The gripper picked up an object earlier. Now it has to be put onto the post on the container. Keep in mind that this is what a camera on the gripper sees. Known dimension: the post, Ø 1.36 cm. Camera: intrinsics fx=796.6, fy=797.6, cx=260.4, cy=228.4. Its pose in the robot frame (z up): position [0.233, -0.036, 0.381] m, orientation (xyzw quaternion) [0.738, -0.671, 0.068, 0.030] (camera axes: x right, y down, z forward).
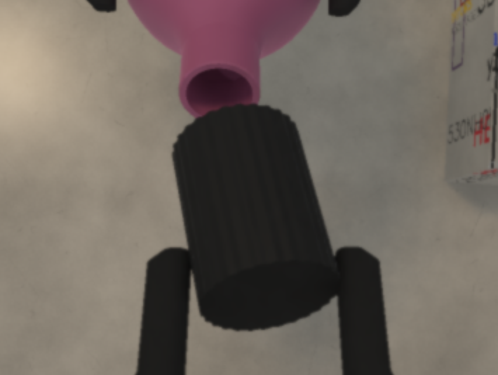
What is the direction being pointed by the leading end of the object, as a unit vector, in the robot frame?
[0.84, 0.20, -0.50]

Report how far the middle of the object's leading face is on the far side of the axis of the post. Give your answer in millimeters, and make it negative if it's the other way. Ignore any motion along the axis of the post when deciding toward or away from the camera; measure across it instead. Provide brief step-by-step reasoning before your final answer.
Leading end at (235, 147), post at (219, 95)
Gap along the axis ≈ 15.7 mm
Pushed straight on, it lands at (236, 80)
Its miss has a component of 15.3 px towards the camera
Scale that way ≈ 4.74 px/mm
Offset = 15.3 / 4.74 = 3.2 mm
So: -3.2

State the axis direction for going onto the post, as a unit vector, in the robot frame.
[0.80, 0.00, -0.60]

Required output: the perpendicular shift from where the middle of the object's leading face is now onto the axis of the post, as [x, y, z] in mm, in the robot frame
[-2.1, 2.4, -2.8]

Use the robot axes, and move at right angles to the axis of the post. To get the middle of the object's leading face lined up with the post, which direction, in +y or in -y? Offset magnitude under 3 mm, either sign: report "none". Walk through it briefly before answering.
Move right ≈ -2.8 mm, along [0.07, -0.99, 0.10]
Move away from the camera ≈ 3.2 mm, along [-0.60, -0.12, -0.79]
y: -2.8 × -0.99 + 3.2 × -0.12 = 2.4 mm
So: none

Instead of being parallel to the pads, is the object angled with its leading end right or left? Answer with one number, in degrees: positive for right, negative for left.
-11

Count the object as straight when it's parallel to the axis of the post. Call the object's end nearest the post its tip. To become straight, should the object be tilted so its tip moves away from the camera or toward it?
It should be tilted so its tip moves away from the camera.

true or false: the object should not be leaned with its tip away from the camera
false

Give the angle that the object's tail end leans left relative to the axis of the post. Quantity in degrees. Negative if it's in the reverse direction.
-11

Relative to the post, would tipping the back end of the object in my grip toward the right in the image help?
No

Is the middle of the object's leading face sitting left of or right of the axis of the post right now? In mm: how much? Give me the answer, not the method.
right, 2.8 mm

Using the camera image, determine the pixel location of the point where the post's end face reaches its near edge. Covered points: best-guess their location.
(219, 62)

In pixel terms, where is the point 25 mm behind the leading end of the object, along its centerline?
(269, 291)

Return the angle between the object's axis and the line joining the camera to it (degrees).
52°

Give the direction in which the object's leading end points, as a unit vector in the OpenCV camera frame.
[-0.20, -0.83, 0.52]
